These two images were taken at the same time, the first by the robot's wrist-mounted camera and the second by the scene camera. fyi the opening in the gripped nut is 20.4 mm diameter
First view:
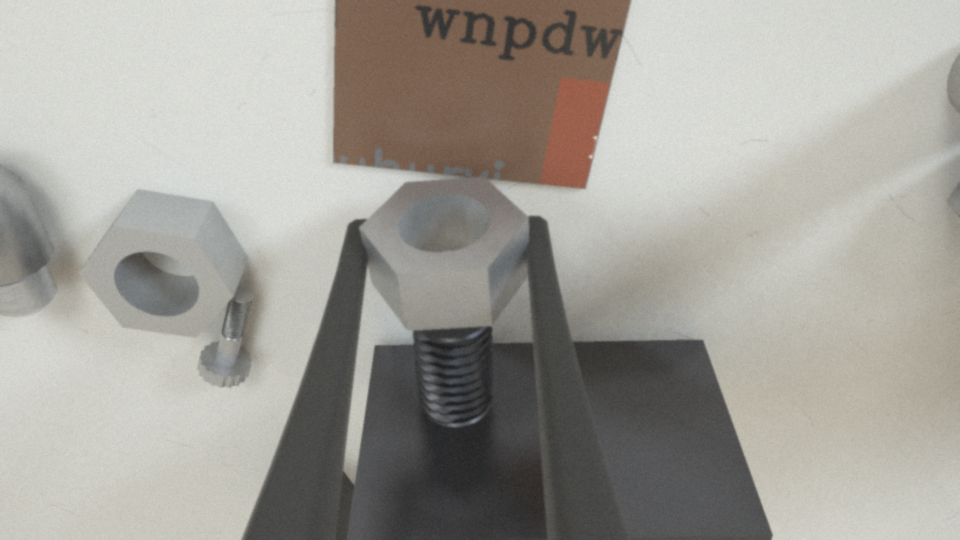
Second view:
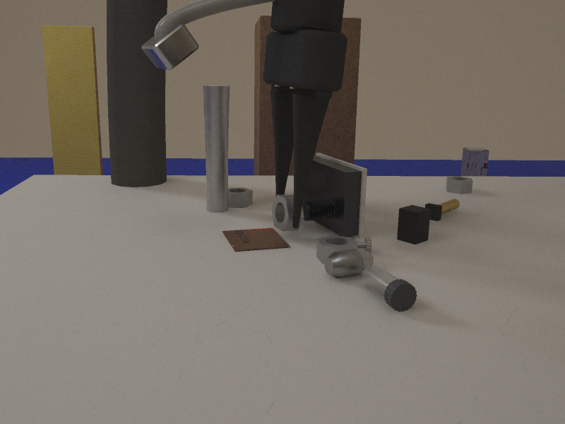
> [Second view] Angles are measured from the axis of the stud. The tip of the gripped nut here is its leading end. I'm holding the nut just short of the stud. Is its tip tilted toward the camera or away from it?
Away from the camera.
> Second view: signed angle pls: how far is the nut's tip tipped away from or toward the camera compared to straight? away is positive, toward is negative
+4°
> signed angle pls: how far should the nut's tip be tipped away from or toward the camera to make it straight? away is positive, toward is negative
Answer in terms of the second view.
-4°
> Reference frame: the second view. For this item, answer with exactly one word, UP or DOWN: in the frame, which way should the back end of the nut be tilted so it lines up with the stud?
DOWN
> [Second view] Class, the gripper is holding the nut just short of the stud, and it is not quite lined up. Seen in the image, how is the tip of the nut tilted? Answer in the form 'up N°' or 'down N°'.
down 4°
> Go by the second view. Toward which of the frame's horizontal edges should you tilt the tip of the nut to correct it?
Toward the top edge
